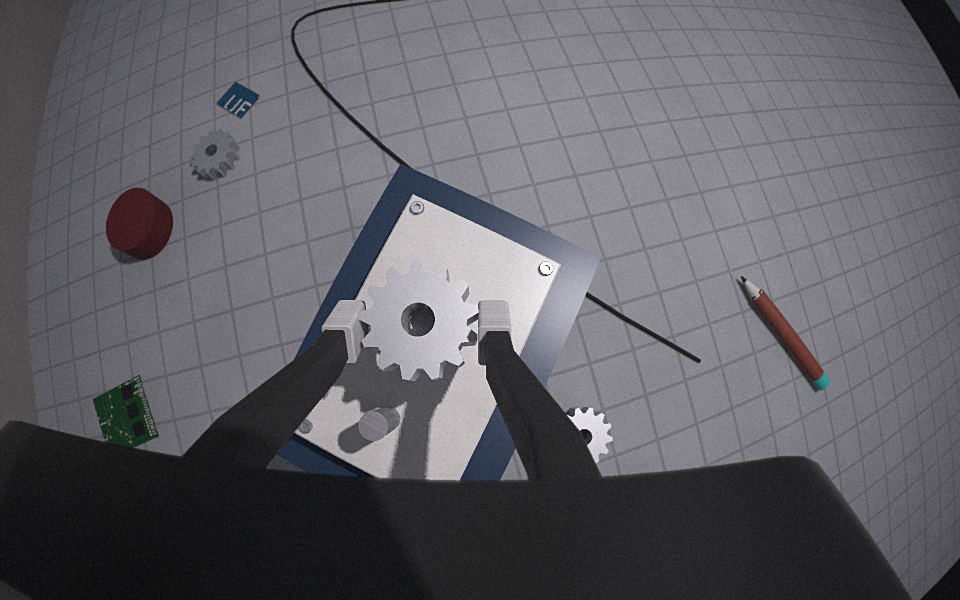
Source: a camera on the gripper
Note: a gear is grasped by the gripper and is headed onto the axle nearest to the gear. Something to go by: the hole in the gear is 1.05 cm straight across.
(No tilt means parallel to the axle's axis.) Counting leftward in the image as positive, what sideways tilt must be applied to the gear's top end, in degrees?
-3°
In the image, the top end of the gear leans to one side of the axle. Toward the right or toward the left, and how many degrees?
Toward the left, 3°
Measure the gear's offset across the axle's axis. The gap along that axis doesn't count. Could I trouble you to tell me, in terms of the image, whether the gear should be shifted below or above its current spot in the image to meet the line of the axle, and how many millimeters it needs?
Above, 2.3 mm
